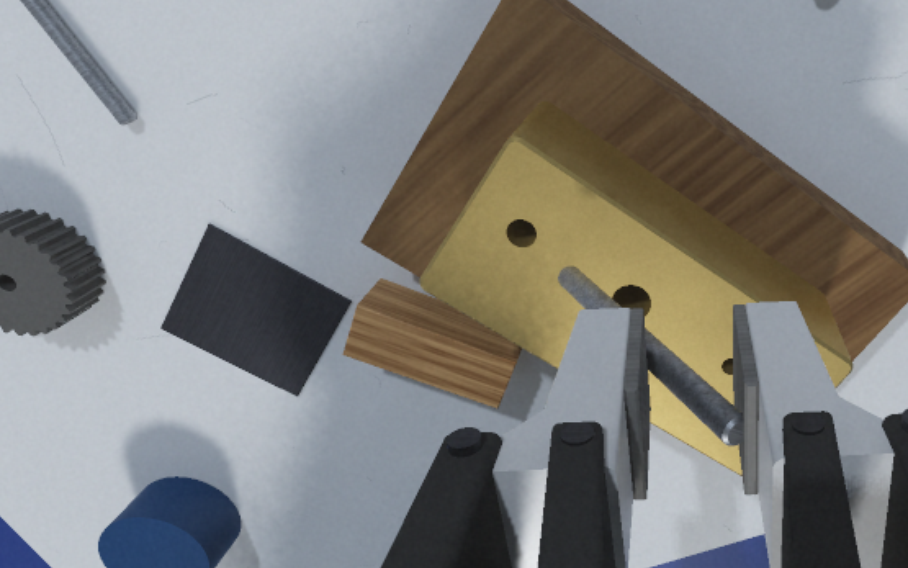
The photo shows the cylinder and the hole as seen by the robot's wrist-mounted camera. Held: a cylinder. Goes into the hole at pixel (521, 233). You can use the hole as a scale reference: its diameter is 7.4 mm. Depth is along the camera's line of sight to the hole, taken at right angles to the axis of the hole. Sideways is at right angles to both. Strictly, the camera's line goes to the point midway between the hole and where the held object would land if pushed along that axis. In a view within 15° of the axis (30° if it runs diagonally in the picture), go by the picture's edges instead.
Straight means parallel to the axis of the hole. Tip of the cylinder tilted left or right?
Left

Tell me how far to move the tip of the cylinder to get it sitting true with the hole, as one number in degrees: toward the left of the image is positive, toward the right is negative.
-27°

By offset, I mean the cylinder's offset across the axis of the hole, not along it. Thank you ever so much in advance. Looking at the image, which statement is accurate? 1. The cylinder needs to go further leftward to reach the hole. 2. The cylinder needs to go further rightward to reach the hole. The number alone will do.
1
